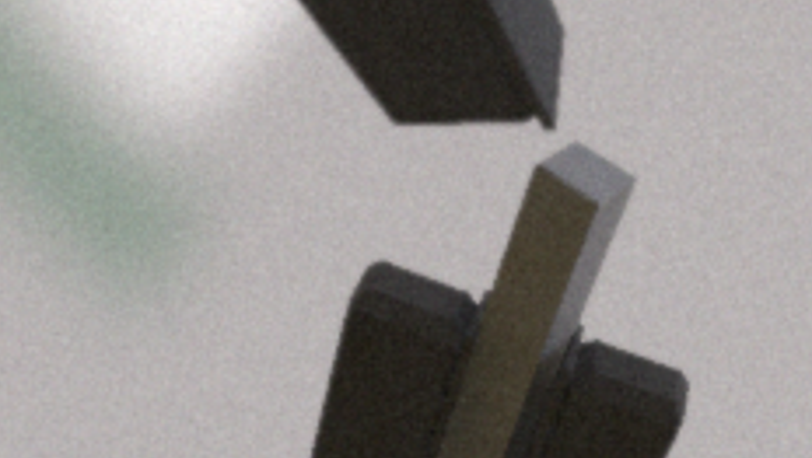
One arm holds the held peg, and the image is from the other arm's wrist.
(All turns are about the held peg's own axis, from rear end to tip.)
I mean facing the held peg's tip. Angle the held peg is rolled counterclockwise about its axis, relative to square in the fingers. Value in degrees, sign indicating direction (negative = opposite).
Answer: -21.5
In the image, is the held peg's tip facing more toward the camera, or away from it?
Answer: toward
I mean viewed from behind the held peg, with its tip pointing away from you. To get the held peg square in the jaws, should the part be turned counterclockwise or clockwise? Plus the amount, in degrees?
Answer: 21.5° clockwise
